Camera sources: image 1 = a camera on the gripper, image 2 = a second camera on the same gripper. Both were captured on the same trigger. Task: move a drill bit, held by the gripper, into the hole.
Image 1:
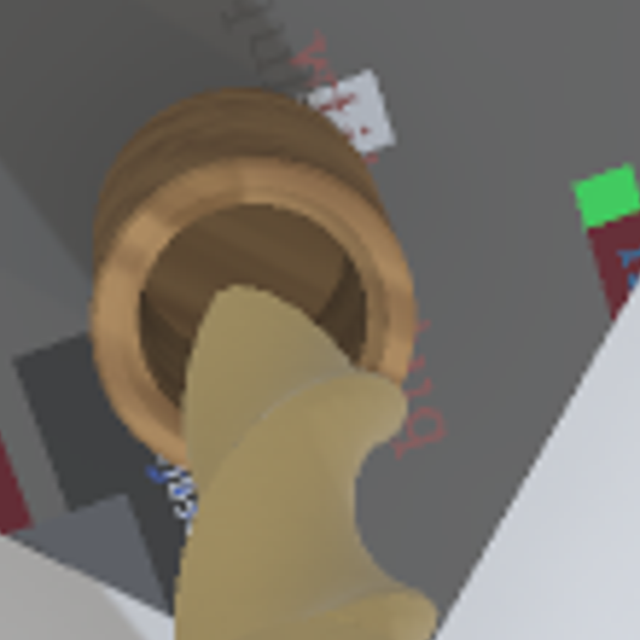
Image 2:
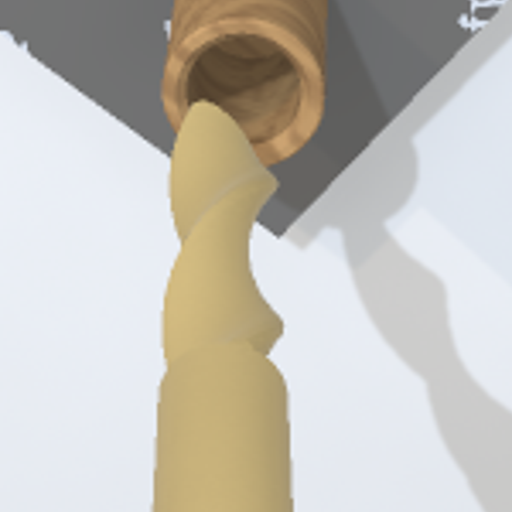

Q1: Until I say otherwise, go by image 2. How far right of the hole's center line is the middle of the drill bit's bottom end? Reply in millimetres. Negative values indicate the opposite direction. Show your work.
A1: Leading end at [223, 144], hole at [243, 97]
Gap along the axis ≈ 12.3 mm
Pushed straight in, it lands at [228, 95]
Its miss has a component of 15.0 px left
Scale that way ≈ 8.0 px/mm
Offset = 15.0 / 8.0 = 1.9 mm
=> -1.9
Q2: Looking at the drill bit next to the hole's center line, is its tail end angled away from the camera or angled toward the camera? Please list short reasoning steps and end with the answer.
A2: Leading end at [223, 144]
50 mm back along its center line: [223, 367]
If it were straight, that would be at [200, 394]
The difference has a component of 28.3 px toward the camera
At about 8.05 px/mm, that's 28.3 / 8.05 = 3.5 mm
Its tail end leans asin(3.5 / 50) = 4° that way, so its leading end points away from the camera
=> Toward
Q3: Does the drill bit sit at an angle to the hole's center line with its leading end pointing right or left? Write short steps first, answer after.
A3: Leading end at [223, 144]
50 mm back along its center line: [223, 367]
If it were straight, that would be at [200, 394]
The difference has a component of 20.4 px right
At about 9.89 px/mm, that's 20.4 / 9.89 = 2.1 mm
Its tail end leans asin(2.1 / 50) = 2° that way, so its leading end points left
=> Left
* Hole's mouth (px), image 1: [253, 325]
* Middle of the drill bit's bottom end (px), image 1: [292, 368]
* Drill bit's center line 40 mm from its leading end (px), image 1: [305, 620]
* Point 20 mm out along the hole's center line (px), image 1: [266, 402]
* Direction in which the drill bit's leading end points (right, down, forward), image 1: [0.03, -0.50, 0.86]
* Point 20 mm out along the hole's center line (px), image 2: [236, 180]
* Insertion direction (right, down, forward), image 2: [0.02, -0.71, 0.70]
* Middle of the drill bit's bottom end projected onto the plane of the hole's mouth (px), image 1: [283, 323]
